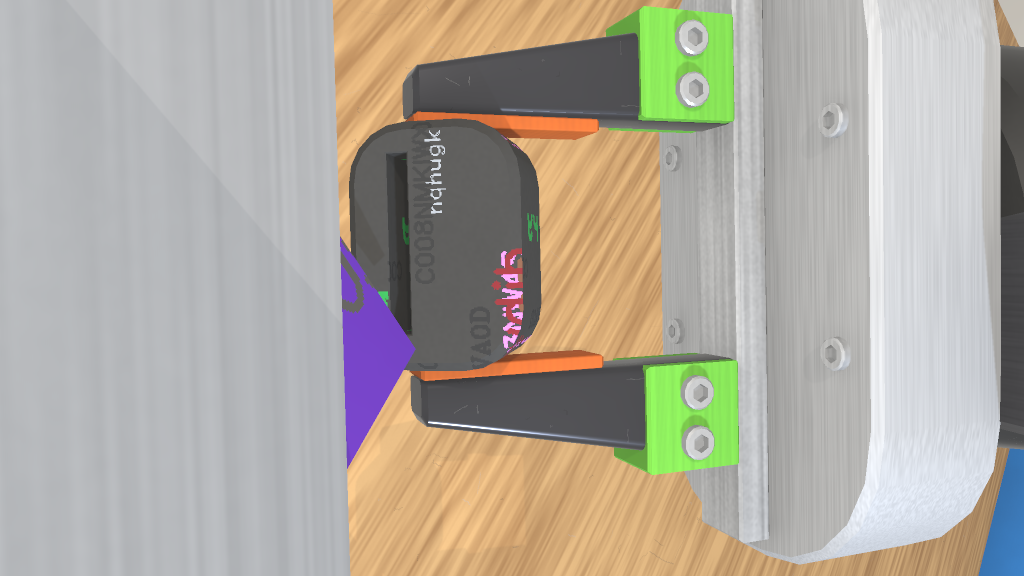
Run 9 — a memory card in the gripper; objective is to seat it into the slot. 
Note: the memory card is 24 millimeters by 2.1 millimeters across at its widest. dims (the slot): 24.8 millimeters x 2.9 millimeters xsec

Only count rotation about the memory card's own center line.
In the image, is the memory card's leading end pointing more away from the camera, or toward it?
away
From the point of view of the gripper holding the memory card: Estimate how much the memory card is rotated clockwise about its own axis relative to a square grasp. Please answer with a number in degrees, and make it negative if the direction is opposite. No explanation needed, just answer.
-23.4
